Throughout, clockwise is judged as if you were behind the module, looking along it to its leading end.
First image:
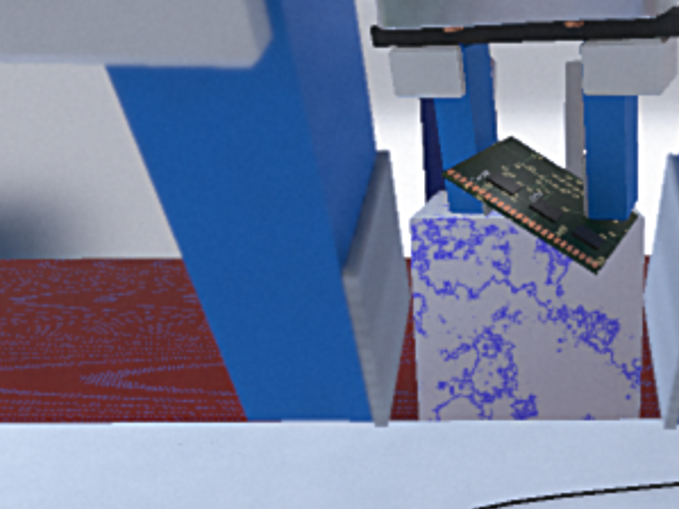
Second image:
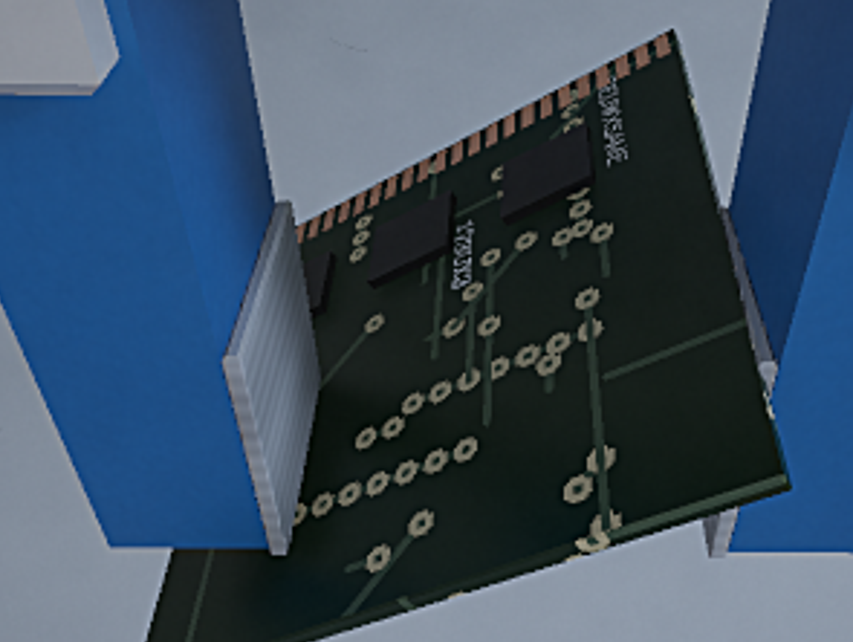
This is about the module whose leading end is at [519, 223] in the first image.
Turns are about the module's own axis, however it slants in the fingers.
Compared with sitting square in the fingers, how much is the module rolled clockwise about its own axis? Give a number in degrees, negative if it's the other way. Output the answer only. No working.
-31
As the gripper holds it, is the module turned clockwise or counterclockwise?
counterclockwise
